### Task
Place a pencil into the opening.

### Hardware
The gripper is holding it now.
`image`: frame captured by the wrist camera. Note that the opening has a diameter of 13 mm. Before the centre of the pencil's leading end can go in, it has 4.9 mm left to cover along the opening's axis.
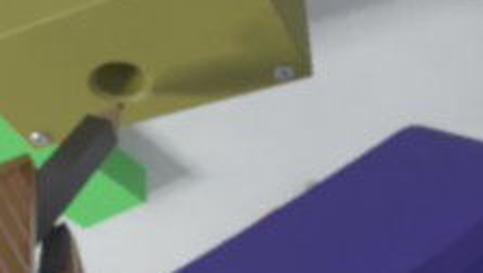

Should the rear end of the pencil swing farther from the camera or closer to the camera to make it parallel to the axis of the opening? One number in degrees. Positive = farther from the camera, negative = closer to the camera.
25
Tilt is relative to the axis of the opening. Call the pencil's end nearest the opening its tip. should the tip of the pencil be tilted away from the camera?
no
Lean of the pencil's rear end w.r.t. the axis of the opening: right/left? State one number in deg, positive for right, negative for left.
-17
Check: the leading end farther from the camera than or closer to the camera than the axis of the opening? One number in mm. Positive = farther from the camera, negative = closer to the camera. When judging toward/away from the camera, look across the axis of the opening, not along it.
1.7
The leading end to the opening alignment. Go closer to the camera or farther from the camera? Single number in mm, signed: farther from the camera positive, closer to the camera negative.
-1.7
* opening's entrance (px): (119, 83)
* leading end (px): (122, 104)
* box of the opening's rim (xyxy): [92, 65, 147, 100]
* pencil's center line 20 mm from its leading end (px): (91, 141)
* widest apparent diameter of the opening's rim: 55 px
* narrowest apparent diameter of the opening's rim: 35 px
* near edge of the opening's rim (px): (121, 65)
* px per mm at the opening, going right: 4.2
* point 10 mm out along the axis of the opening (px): (116, 117)
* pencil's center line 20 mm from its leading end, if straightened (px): (115, 176)
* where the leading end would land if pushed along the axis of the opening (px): (123, 88)
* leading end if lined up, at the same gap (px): (118, 99)
